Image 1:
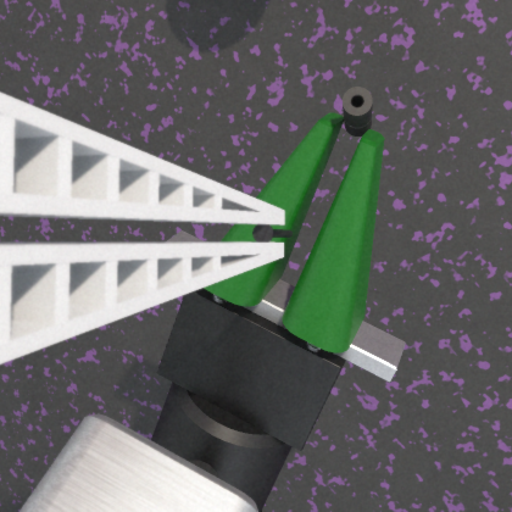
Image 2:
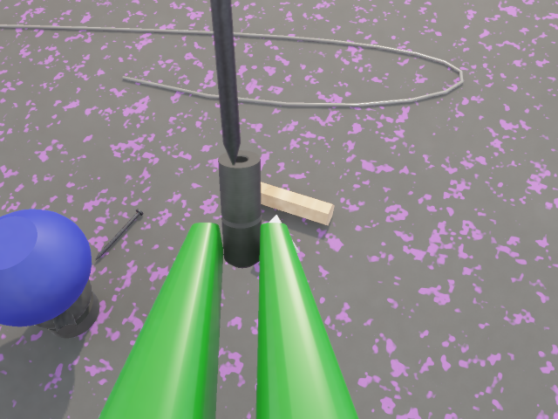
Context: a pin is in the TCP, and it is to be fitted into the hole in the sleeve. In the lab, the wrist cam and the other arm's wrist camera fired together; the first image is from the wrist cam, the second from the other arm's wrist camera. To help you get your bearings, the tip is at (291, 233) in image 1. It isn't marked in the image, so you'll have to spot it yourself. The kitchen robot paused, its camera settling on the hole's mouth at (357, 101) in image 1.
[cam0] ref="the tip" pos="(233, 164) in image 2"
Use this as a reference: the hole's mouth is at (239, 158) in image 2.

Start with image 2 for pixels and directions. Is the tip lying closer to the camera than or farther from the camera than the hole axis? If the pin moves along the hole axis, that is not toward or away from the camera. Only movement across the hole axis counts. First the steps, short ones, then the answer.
Image 2: tip at (233, 164), hole at (239, 158)
Image 1: tip at (291, 233), hole at (357, 101)
Let g be the gap along the axis, d the offset away from image 2's camera, and s the offset to the right in image 2
s ≈ -0.8 mm
In image 2 it looks -0.6 mm out along the axis: 0.91 g + 0.41 d = -0.6
In image 1 it looks -31.3 mm out along the axis: 0.3 g + 0.88 d - 0.37 s = -31.3
Solving: g = 18.3 mm, d = -42.2 mm
So: closer
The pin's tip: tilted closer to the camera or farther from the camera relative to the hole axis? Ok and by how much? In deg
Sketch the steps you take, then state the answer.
If it were straight, the pin would be seen about 65° from end-on
It's seen about 57° from end-on
Its tail end leans 65 - 57 = 8° closer to the camera, so its tip points farther from the camera
So: farther, 8°
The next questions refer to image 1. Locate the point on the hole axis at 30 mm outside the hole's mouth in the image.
(356, 62)
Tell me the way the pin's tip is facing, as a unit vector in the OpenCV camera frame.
[0.19, 0.02, 0.98]
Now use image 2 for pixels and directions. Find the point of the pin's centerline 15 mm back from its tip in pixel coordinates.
(223, 30)
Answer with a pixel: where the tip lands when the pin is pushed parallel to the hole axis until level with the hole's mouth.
(239, 295)
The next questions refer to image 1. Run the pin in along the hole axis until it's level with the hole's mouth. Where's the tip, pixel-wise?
(297, 242)
